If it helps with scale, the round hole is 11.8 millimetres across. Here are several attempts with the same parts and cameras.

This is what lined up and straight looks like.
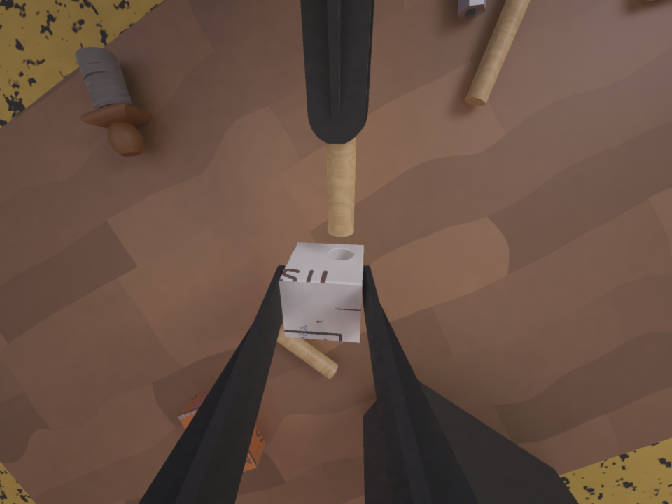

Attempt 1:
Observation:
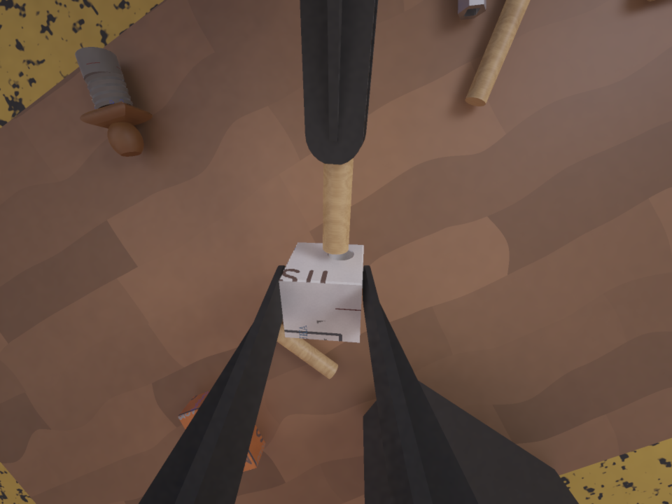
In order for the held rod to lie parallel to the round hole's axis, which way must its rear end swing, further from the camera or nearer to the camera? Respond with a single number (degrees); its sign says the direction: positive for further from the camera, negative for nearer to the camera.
0

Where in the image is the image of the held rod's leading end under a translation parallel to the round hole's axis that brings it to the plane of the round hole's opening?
(335, 258)

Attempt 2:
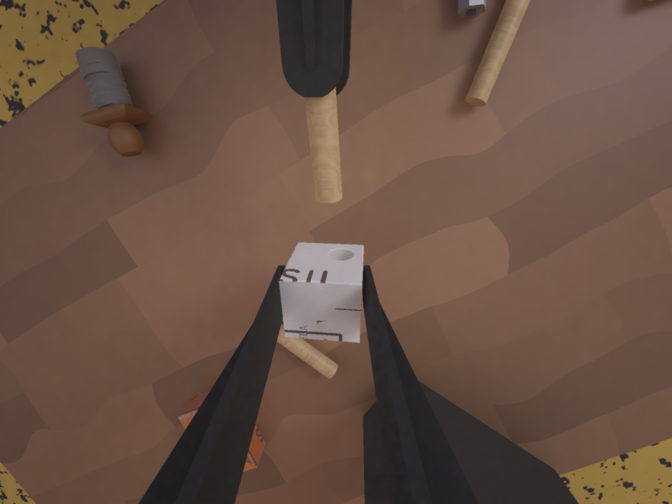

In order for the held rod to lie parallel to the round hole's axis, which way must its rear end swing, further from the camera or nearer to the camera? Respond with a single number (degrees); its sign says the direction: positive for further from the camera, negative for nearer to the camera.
0

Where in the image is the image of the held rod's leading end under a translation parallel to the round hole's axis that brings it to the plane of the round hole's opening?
(330, 253)

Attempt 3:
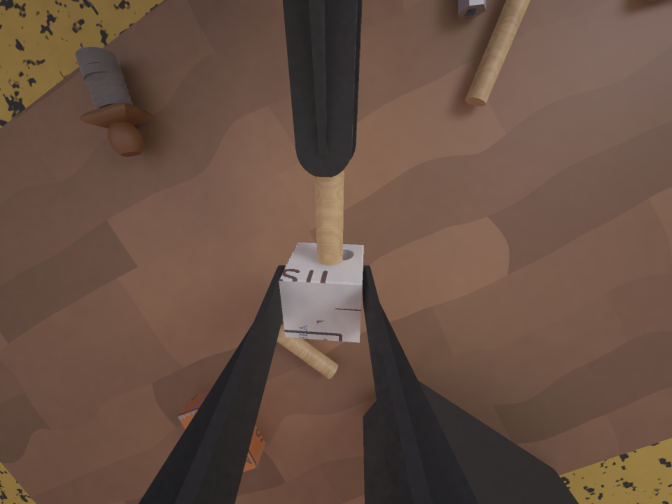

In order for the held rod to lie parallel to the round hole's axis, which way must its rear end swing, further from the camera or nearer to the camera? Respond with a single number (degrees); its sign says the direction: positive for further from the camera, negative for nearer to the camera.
-4

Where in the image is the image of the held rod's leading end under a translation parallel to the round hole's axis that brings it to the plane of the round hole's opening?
(329, 260)

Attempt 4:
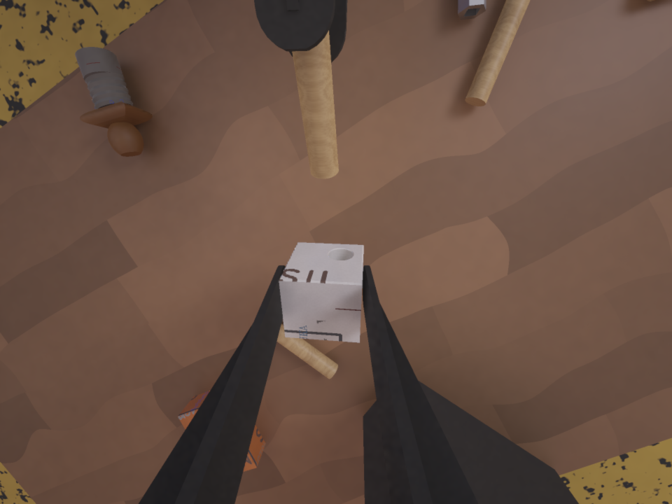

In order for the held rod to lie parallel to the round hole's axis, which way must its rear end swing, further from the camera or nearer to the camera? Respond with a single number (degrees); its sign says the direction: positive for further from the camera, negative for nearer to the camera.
19

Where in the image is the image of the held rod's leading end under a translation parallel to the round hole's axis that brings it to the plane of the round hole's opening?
(326, 253)
